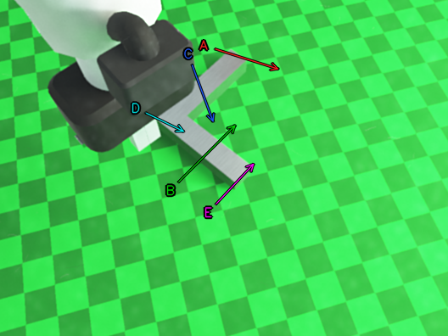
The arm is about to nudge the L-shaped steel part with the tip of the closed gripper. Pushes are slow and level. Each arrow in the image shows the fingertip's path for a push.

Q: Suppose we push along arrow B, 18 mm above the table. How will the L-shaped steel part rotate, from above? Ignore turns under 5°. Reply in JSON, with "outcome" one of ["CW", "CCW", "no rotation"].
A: {"outcome": "CCW"}
